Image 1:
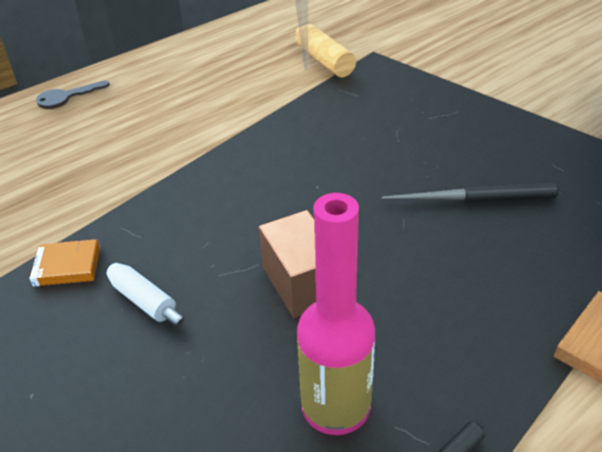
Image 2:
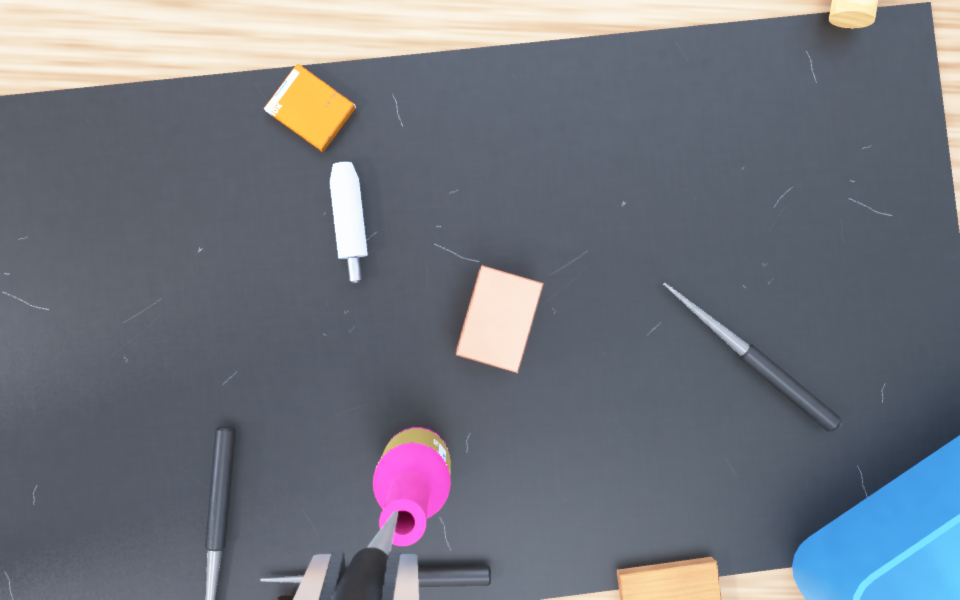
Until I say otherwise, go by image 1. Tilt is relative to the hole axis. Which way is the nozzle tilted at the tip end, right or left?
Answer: Right
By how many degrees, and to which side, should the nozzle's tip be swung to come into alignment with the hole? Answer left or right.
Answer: 2 degrees, left
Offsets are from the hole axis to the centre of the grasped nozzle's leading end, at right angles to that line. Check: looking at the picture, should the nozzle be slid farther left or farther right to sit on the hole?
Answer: Farther right
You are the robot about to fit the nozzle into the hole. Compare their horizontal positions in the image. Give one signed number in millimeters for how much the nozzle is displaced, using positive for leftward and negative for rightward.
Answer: +8.1 mm
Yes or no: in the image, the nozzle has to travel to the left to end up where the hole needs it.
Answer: No
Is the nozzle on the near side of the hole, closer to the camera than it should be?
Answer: No
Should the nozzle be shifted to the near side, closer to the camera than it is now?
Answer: Yes
